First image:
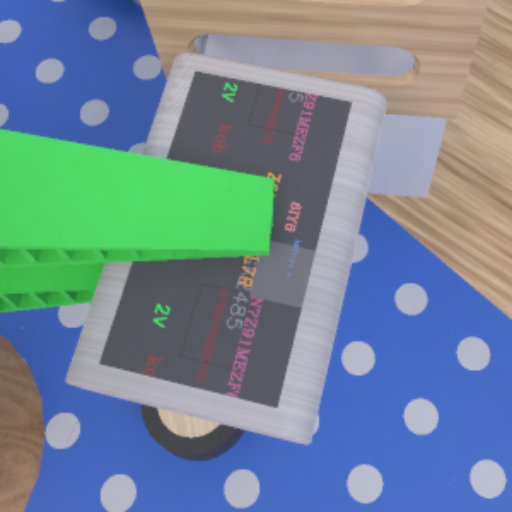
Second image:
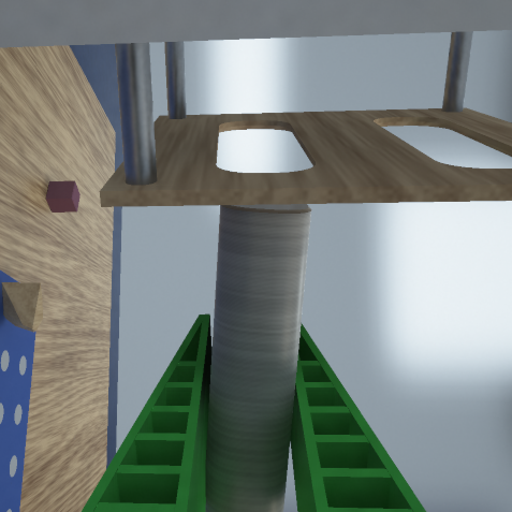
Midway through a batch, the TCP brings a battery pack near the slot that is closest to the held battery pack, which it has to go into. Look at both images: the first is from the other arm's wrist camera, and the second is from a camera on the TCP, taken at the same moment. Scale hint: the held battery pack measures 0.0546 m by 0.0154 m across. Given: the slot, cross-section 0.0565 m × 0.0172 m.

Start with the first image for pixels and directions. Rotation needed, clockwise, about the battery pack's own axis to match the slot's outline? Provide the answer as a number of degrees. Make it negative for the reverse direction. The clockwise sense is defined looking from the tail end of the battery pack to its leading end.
1

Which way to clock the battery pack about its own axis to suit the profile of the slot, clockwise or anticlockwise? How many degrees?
1 degree clockwise

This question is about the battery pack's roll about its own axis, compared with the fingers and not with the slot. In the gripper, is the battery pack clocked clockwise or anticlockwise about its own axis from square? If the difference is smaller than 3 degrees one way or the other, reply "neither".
neither

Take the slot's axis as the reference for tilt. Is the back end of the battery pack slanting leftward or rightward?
It slants leftward.

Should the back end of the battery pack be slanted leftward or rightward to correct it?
It should be slanted rightward.

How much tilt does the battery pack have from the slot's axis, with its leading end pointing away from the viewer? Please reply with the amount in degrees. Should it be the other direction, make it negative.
-5

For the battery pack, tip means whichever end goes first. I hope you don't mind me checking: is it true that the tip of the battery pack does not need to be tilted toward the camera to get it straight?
Yes
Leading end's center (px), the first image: [280, 81]
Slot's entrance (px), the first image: [303, 61]
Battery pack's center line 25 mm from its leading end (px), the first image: [254, 173]
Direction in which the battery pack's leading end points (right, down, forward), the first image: [0.23, -0.89, 0.39]
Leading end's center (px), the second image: [260, 189]
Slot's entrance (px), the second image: [258, 152]
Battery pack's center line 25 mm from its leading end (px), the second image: [252, 305]
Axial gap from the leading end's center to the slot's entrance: 6.6 mm
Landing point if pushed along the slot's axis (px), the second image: [261, 157]
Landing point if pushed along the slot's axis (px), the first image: [283, 59]
